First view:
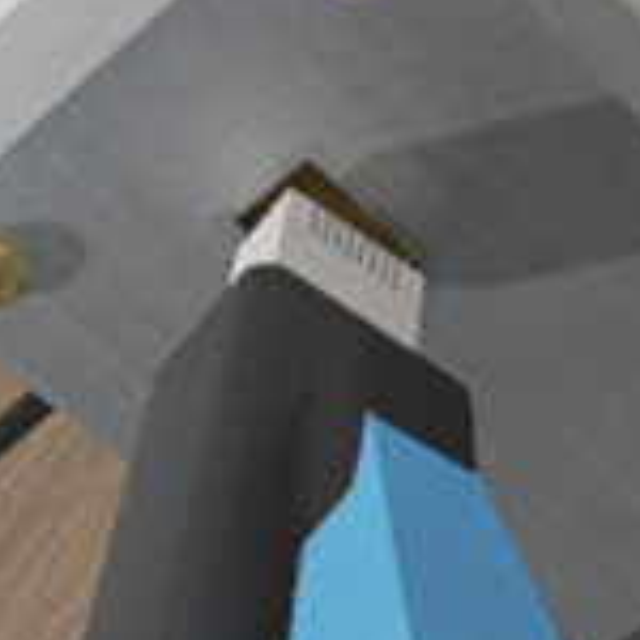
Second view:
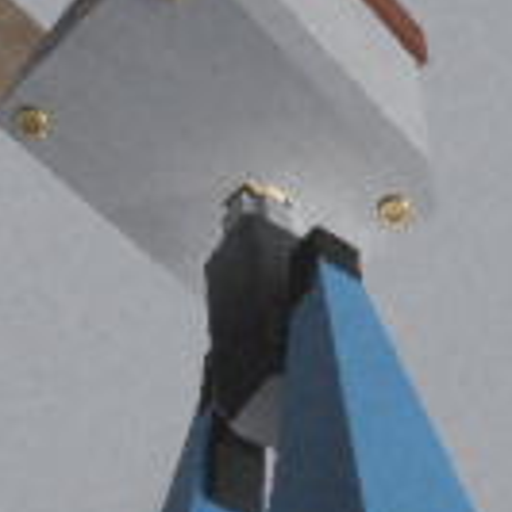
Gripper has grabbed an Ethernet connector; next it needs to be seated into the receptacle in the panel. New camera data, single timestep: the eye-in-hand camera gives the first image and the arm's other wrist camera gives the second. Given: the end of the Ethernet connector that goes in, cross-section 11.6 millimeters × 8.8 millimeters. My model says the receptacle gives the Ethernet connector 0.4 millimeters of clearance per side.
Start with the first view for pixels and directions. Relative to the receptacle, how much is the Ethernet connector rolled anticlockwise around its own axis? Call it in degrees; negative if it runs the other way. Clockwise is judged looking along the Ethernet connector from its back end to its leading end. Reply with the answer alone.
12
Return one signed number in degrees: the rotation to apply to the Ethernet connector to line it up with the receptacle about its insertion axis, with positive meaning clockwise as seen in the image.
12
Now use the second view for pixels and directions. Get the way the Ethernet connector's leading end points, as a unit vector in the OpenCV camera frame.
[-0.13, -0.58, 0.81]
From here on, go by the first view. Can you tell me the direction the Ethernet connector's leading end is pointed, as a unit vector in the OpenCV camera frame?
[0.10, -0.65, 0.75]
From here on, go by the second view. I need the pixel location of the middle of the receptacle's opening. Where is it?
(259, 213)
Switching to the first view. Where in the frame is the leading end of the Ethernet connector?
(331, 262)
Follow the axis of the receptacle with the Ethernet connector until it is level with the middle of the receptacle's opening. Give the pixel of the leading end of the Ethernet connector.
(330, 244)
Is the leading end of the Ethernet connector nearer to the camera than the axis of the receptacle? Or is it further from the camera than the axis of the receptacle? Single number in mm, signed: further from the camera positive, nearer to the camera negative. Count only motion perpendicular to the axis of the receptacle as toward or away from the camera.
0.2
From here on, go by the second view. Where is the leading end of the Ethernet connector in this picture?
(258, 218)
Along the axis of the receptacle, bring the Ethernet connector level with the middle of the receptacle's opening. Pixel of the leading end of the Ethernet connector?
(259, 212)
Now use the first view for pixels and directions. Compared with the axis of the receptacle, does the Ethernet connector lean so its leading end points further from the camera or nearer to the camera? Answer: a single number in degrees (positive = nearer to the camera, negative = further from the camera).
-1
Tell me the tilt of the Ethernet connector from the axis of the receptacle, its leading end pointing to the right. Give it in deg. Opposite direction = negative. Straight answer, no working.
9
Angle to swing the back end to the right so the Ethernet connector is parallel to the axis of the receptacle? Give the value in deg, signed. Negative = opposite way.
9
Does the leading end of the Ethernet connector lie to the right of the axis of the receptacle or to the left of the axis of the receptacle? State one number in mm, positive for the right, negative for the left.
0.0
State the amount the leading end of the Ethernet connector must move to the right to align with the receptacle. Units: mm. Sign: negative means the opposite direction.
0.0
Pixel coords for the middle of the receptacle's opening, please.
(329, 242)
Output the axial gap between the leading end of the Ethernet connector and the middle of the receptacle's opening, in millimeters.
2.3
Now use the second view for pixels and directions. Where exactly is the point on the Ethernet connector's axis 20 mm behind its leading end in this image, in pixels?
(267, 276)
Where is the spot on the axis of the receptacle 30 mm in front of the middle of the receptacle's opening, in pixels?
(245, 303)
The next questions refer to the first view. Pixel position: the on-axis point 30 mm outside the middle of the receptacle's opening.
(352, 504)
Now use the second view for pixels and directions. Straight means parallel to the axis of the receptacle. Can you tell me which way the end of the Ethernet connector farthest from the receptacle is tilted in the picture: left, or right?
Right
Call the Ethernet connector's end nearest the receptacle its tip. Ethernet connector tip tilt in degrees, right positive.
-9
